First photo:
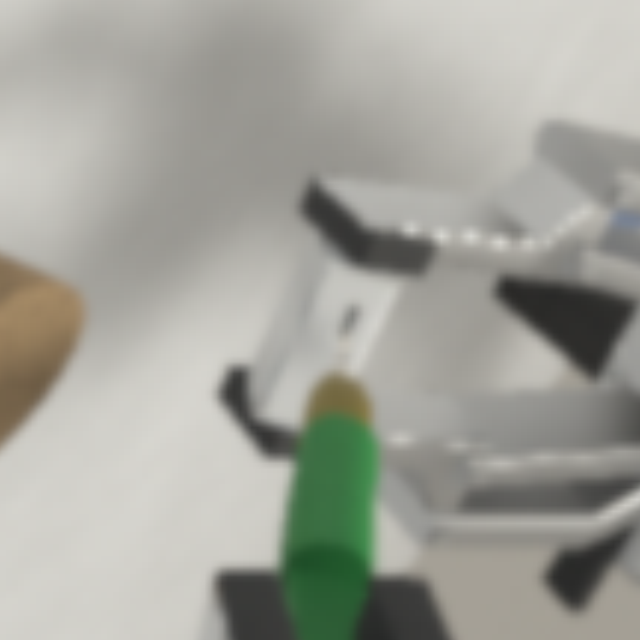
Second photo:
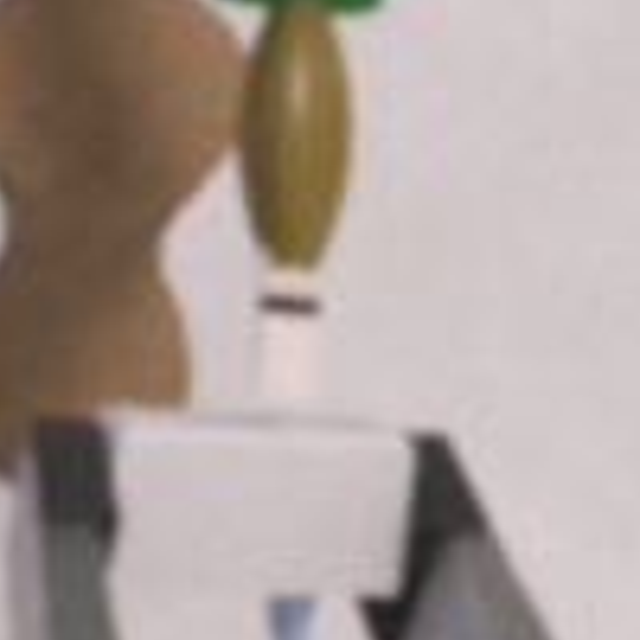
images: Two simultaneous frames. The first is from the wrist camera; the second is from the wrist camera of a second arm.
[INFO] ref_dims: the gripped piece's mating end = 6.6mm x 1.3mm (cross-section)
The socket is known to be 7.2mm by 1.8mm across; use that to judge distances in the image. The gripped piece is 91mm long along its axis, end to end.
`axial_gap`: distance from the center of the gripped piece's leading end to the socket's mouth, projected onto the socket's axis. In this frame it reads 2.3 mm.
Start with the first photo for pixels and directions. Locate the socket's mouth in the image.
(346, 326)
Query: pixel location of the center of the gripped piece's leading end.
(341, 350)
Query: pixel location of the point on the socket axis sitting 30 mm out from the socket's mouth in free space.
(369, 421)
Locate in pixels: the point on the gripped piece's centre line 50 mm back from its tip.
(329, 509)
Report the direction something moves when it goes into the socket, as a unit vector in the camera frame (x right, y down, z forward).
[0.07, -0.49, 0.87]
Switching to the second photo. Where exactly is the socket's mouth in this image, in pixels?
(311, 425)
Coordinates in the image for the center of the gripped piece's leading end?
(284, 401)
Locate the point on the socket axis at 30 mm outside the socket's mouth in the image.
(337, 124)
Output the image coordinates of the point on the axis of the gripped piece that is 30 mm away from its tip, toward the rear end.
(295, 102)
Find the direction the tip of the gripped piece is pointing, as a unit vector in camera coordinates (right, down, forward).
[-0.06, 0.99, -0.12]
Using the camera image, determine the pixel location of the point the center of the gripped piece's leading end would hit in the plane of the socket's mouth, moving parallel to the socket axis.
(282, 424)
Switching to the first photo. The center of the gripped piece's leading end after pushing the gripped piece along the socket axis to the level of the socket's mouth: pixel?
(340, 343)
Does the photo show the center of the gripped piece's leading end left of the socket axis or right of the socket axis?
left
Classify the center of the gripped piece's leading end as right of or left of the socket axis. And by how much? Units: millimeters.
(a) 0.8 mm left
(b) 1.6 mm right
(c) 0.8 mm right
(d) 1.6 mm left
d
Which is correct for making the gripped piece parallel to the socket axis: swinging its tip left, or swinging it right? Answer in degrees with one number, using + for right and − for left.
-7
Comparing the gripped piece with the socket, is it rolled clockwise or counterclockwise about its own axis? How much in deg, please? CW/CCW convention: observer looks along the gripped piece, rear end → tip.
Can't tell exactly from this view: somewhere between 12° clockwise and 26° counterclockwise. A closer look or another angle would help.
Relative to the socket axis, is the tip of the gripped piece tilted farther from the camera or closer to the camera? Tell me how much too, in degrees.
farther, 5°
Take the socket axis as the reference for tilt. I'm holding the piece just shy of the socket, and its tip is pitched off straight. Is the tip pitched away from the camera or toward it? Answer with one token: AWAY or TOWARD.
AWAY
